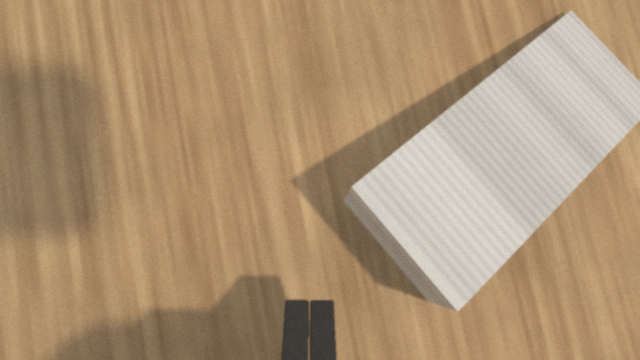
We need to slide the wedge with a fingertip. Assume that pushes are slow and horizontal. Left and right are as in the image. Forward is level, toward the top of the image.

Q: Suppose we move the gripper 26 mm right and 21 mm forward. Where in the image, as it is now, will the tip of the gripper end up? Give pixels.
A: [417, 230]

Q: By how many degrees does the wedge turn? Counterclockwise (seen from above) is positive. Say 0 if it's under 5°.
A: 0

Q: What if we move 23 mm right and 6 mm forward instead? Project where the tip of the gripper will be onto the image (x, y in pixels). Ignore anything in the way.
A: [408, 294]

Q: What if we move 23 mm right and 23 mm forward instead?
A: [406, 223]

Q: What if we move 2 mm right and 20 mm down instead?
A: [316, 313]

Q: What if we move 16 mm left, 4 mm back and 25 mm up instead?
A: [222, 359]
